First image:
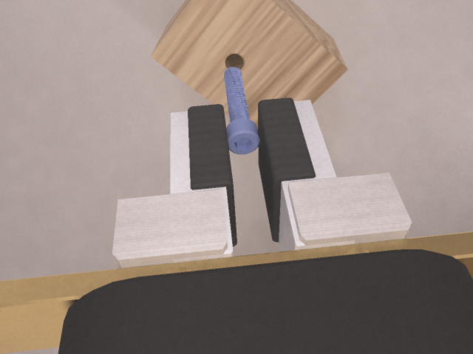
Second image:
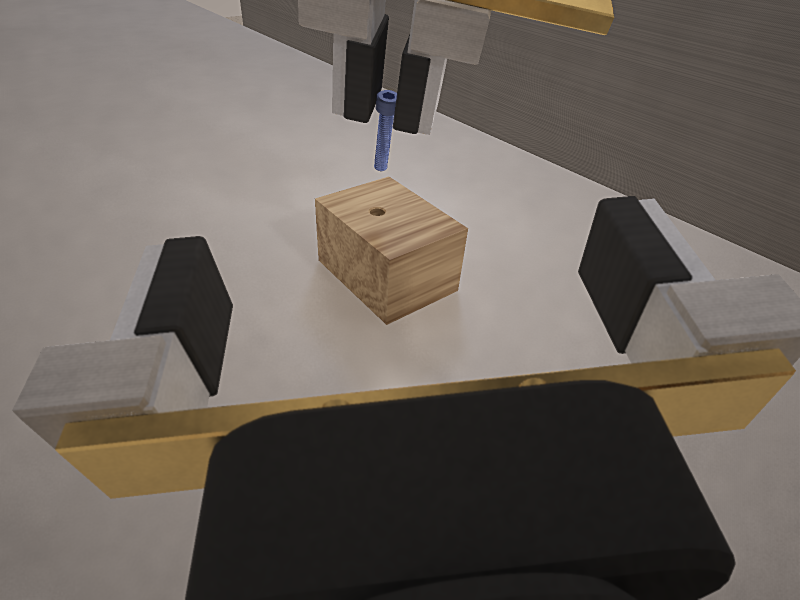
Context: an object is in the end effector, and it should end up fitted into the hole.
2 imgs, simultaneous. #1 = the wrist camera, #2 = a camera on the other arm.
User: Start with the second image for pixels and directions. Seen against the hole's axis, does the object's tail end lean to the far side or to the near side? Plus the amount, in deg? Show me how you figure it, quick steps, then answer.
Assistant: If it were straight, the object would be seen about 65° from end-on
It's seen about 51° from end-on
Its tail end leans 65 - 51 = 14° to the near side, so its tip points to the far side
Answer: Near side, 14 degrees
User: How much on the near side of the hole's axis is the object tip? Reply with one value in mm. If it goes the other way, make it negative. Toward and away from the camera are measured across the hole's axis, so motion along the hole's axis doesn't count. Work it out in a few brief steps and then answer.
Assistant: The second image: tip at [380, 167], hole at [377, 211]
The first image: tip at [232, 74], hole at [234, 63]
Let g be the gap along the axis, d the offset away from the second image's camera, and s the offset to the right in the second image
s ≈ 0.9 mm
In the second image it looks 19.1 mm out along the axis: 0.86 g + 0.5 d = 19.1
In the first image it looks 3.5 mm out along the axis: 0.35 g - 0.89 d - 0.29 s = 3.5
Solving: g = 20.1 mm, d = 3.7 mm
Answer: -3.7
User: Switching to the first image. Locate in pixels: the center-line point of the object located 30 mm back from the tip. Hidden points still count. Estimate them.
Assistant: [242, 133]
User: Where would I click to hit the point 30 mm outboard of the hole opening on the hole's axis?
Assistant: [231, 97]
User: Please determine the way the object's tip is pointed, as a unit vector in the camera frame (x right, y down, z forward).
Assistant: [-0.10, -0.72, 0.68]
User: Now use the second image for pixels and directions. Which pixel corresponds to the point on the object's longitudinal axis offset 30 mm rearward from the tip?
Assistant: [387, 106]
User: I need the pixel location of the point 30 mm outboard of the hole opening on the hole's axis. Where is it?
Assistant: [379, 148]
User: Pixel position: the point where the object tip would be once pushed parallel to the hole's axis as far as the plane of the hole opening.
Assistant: [379, 207]
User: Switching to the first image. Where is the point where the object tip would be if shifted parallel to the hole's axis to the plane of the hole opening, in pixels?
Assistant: [234, 53]
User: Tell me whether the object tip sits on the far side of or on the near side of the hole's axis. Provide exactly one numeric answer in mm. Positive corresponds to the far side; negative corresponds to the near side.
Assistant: -3.8
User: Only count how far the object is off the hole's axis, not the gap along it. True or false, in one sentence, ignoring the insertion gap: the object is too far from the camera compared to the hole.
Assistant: False, it is not too far from the camera.
